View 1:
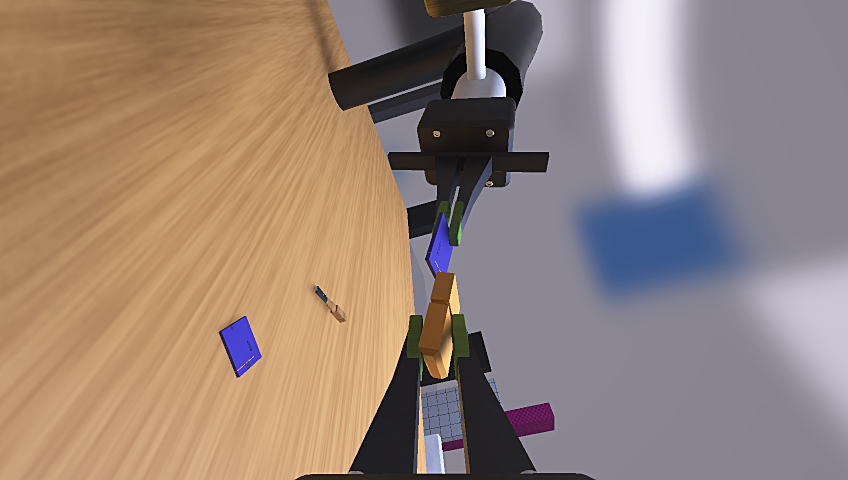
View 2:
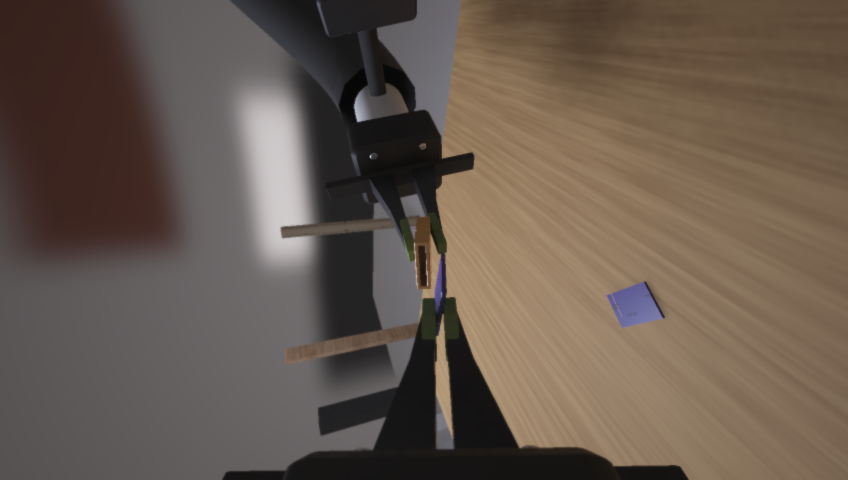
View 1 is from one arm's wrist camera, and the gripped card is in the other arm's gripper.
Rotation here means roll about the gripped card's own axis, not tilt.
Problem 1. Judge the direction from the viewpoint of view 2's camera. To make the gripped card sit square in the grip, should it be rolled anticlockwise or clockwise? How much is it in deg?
Anticlockwise, 10.2°

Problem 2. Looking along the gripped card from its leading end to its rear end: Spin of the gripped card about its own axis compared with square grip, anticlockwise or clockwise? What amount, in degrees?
Anticlockwise, 10.2°

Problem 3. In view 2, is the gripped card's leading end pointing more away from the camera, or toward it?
Away
